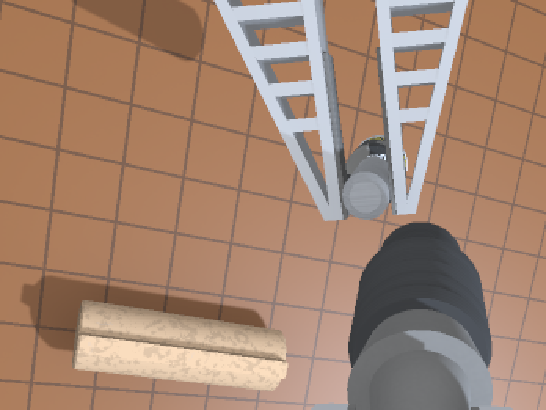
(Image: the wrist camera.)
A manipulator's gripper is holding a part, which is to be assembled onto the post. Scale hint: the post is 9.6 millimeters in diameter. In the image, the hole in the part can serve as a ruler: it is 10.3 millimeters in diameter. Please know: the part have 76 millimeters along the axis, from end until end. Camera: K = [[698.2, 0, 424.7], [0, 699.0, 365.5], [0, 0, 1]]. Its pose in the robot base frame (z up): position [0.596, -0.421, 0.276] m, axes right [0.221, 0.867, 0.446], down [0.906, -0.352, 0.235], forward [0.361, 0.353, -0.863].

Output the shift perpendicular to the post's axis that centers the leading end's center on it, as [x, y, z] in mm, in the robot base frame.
[-13.3, -7.3, -3.6]

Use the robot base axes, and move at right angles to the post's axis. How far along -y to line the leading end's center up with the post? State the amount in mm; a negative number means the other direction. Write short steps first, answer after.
Move right ≈ -10.9 mm, along [0.22, 0.87, 0.43]
Move toward the bottom of the picture ≈ -11.1 mm, along [0.98, -0.20, -0.10]
y: -10.9 × 0.87 + -11.1 × -0.2 = -7.3 mm
So: 7.3

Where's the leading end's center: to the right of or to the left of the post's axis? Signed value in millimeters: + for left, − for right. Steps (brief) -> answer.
Leading end at (420, 261), post at (365, 197)
Gap along the axis ≈ 8.7 mm
Pushed straight on, it lands at (420, 252)
Its miss has a component of 53.8 px right
Scale that way ≈ 4.92 px/mm
Offset = 53.8 / 4.92 = 10.9 mm
So: -10.9

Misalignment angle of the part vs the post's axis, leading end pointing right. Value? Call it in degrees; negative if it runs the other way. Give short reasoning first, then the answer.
Leading end at (420, 261)
50 mm back along its center line: (419, 406)
If it were straight, that would be at (424, 350)
The difference has a component of 4.7 px left
At about 7.64 px/mm, that's 4.7 / 7.64 = 0.6 mm
Its rear end leans asin(0.6 / 50) = 1° that way, so its leading end points right
So: 1

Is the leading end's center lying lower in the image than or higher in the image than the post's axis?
Lower

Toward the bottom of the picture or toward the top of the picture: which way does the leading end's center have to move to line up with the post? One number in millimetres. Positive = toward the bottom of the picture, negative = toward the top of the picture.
-11.1

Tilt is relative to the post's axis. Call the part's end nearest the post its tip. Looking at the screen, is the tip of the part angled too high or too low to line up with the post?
Too high

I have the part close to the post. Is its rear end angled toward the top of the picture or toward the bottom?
Bottom

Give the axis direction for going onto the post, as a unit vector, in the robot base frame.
[0.00, 0.44, -0.90]

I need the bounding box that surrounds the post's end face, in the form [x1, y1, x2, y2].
[349, 181, 381, 213]

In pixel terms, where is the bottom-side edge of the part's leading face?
(420, 299)

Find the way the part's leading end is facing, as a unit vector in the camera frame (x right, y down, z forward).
[0.00, -0.51, 0.86]

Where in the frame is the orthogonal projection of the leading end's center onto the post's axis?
(362, 203)
